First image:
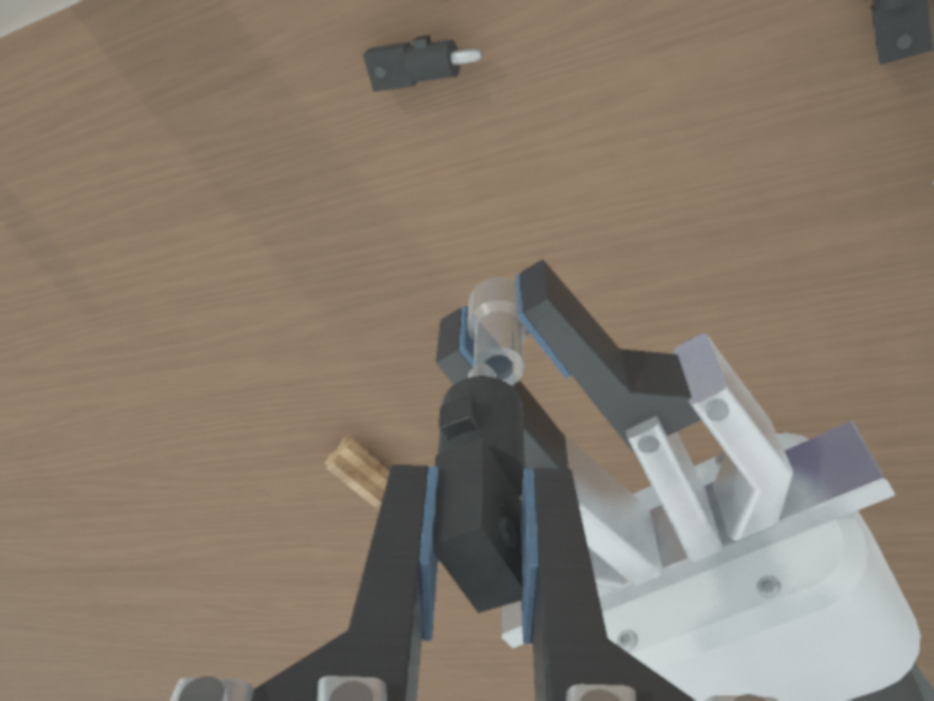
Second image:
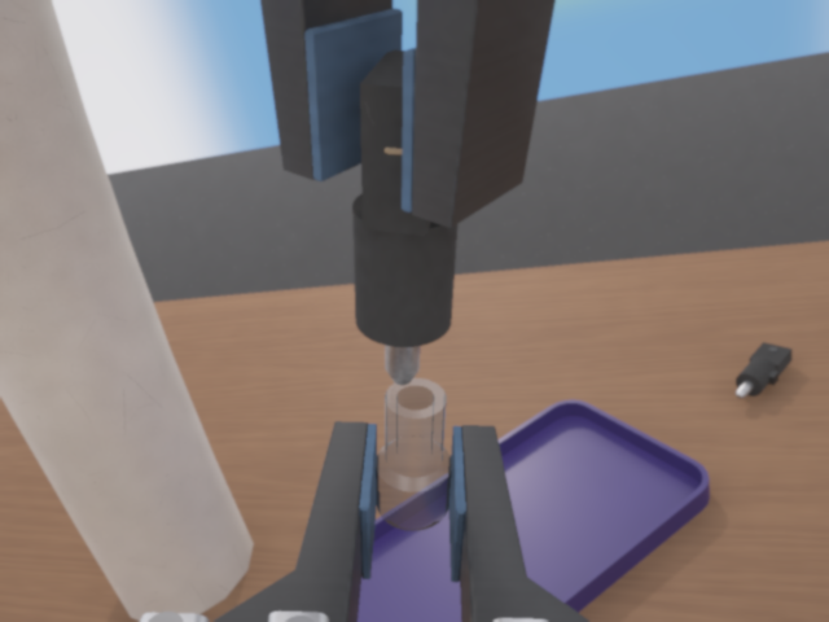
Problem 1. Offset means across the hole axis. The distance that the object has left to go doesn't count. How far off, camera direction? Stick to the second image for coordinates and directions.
2 mm too far from the camera.
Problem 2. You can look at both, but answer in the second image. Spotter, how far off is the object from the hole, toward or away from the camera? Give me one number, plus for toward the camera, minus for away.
-2 mm
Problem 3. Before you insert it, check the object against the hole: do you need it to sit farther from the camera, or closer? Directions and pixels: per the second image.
Closer
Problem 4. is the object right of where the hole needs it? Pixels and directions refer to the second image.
no
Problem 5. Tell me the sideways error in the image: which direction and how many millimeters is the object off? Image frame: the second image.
Left, 2 mm
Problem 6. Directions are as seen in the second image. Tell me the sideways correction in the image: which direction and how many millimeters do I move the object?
Right, 2 mm
